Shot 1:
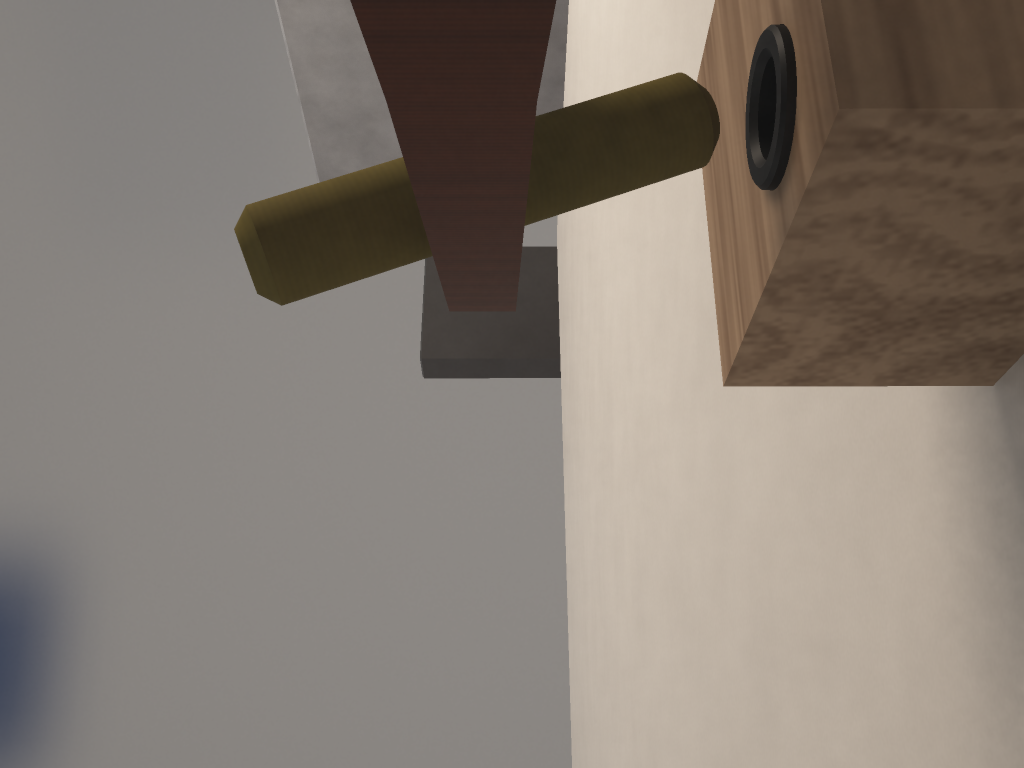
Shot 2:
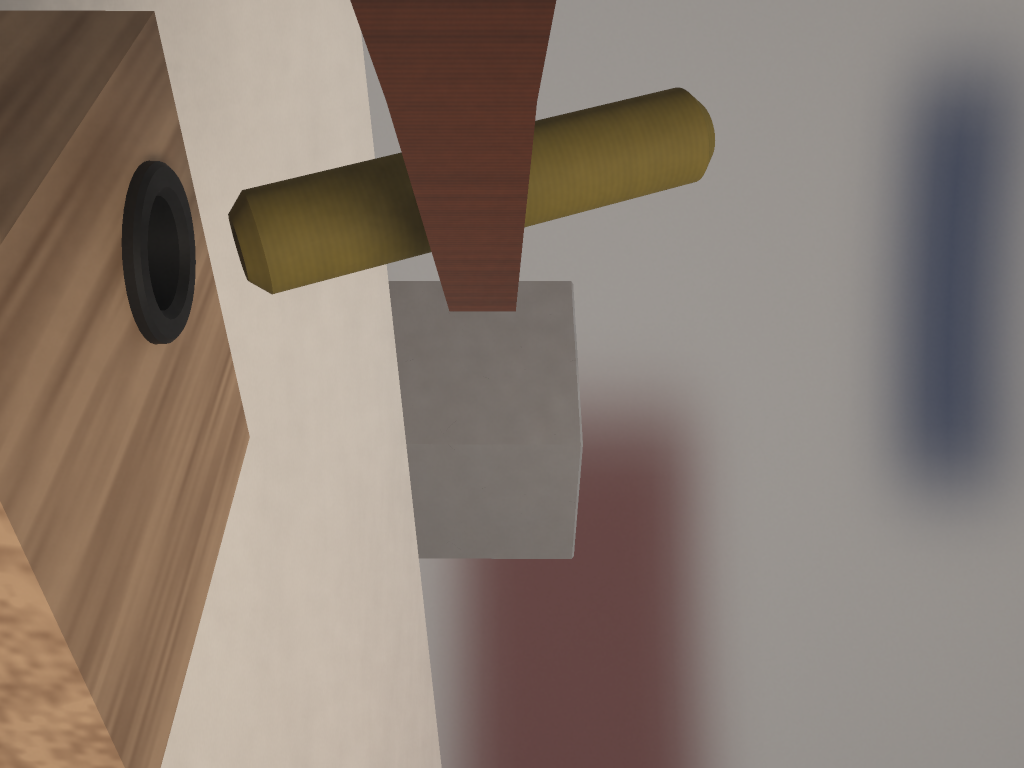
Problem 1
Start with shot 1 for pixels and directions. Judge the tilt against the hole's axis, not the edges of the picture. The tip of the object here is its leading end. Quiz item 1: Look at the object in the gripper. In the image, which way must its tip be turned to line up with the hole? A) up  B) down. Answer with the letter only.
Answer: B

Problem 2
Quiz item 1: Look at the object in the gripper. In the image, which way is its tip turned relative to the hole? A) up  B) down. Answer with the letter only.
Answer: A

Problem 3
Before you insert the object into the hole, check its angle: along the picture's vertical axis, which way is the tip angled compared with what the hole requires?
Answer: Up

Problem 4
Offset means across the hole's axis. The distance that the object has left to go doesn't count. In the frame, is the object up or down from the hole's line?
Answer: It's down from the line in the frame.

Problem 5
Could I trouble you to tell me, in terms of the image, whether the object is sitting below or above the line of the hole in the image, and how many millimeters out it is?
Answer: Below, 0.6 mm

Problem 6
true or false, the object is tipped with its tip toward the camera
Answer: false
